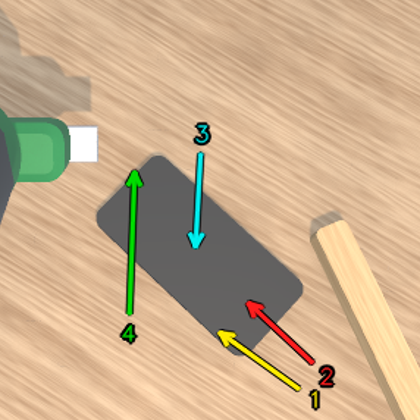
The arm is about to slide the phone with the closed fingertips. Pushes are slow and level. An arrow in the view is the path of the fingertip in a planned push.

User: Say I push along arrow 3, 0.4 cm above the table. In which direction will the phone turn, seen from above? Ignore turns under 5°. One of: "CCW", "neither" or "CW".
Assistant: CCW
